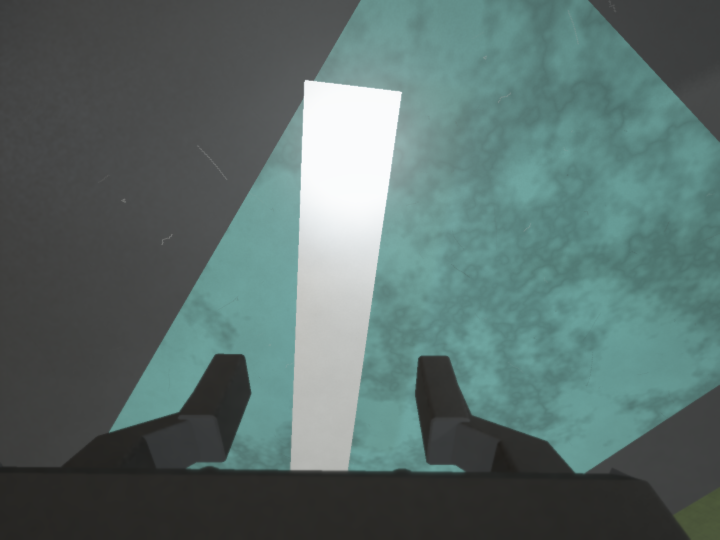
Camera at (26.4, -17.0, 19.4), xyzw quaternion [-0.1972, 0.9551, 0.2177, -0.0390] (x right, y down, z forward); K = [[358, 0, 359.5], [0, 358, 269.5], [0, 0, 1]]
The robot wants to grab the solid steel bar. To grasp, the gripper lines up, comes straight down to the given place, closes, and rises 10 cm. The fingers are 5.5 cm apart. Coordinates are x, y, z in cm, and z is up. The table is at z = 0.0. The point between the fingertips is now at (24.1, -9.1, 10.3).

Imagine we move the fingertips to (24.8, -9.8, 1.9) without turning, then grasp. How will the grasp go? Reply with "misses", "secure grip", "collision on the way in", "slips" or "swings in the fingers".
swings in the fingers

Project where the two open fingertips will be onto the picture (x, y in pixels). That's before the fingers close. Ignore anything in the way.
(286, 250) and (390, 250)

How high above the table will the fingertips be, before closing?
1.9 cm

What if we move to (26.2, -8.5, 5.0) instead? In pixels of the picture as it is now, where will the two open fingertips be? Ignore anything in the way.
(233, 289) and (353, 290)

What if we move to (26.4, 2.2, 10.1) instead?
(132, 535) and (254, 536)
